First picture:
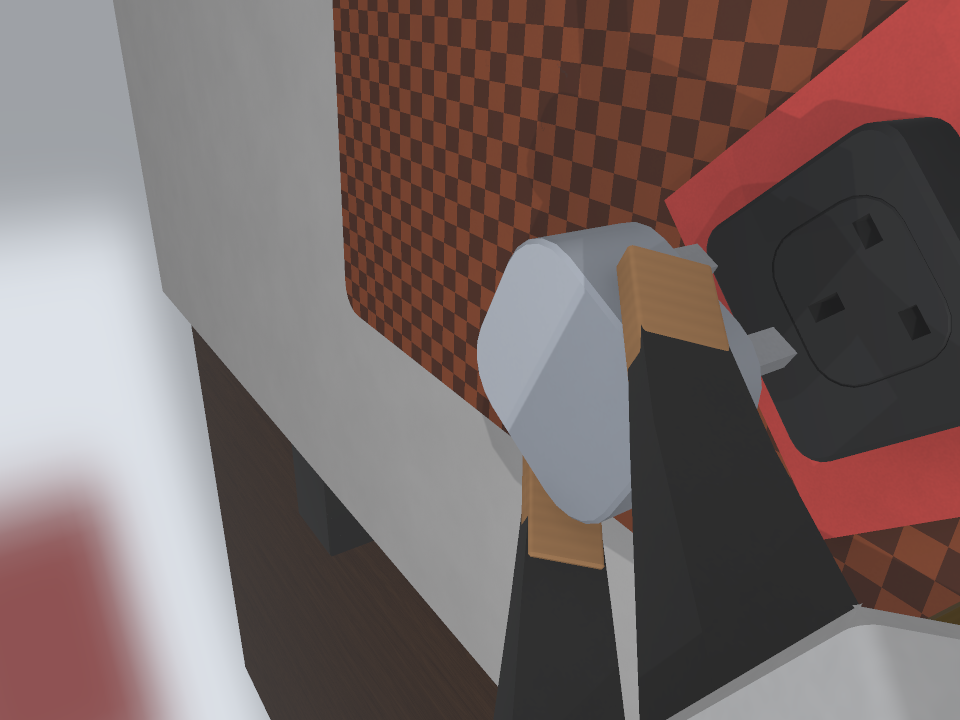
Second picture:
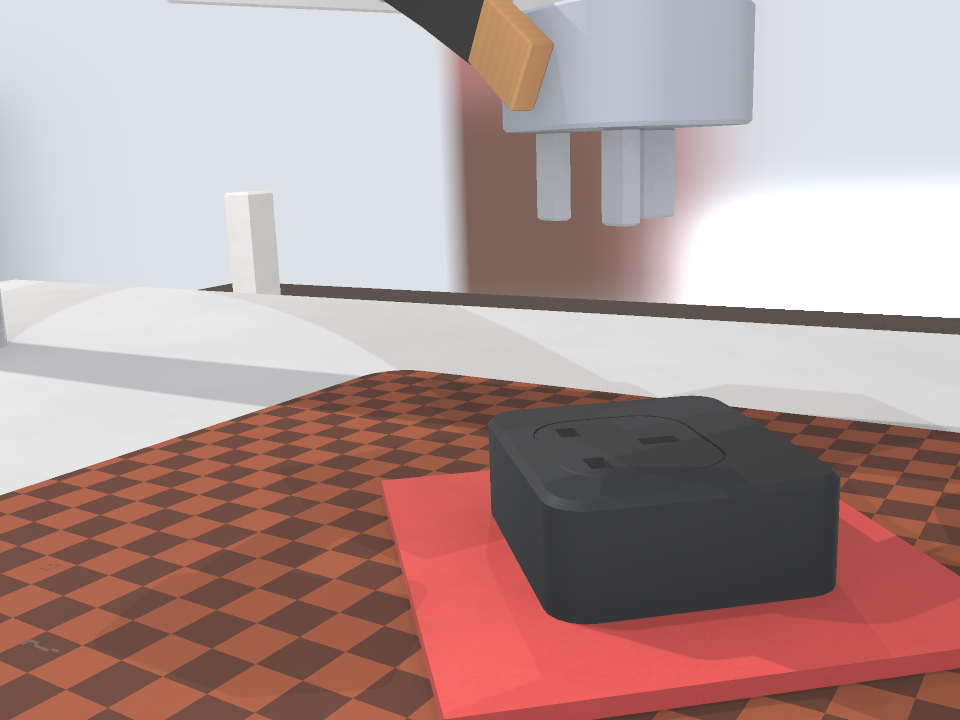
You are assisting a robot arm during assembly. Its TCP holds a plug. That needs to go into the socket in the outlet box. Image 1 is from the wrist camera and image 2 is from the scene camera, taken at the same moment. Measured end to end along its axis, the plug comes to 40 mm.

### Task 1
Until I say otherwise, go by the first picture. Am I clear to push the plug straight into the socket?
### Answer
No. Roll the plug 20 degrees clockwise, as seen from its back end. Then slide it straight in.
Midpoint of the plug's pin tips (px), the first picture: [715, 335]
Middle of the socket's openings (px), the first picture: [853, 294]
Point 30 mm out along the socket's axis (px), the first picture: [769, 319]
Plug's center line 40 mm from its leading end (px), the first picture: [554, 385]
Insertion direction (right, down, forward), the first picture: [0.83, -0.22, 0.51]
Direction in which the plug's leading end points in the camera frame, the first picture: [0.83, -0.22, 0.51]
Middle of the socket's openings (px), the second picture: [625, 443]
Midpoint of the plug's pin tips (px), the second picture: [624, 219]
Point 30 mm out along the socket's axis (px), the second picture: [624, 302]
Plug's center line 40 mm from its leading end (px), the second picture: [624, 10]
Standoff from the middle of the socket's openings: 4.69 cm
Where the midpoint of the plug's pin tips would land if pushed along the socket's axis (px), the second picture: [625, 443]
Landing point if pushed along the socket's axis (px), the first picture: [853, 294]
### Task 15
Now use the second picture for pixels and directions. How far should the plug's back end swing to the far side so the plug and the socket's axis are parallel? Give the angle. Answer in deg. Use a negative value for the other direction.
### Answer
0
